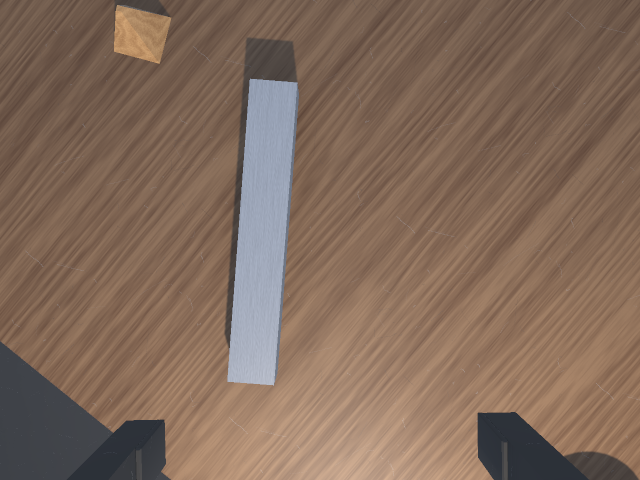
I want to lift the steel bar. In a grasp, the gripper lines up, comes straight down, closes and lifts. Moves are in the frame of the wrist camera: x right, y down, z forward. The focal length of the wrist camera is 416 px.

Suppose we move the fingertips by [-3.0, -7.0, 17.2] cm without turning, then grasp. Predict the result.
It's held firmly, and lifts cleanly.
